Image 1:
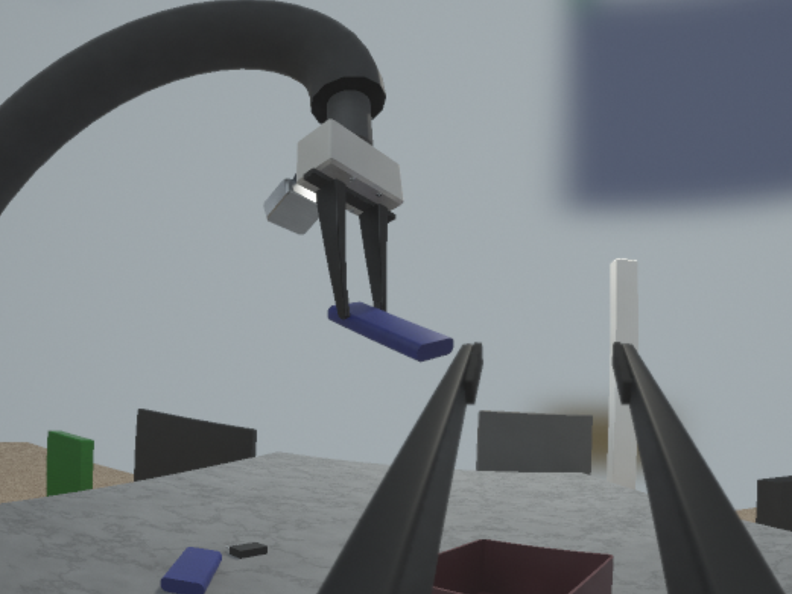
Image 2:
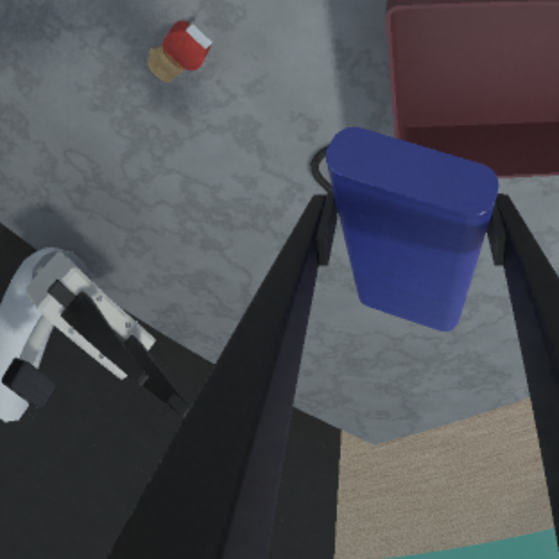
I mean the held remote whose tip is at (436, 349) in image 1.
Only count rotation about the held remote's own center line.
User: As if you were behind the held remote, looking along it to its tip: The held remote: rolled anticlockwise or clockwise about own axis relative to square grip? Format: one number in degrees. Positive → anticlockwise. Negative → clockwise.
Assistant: -20
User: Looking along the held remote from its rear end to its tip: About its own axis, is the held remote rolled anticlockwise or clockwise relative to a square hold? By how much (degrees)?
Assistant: 20 degrees clockwise
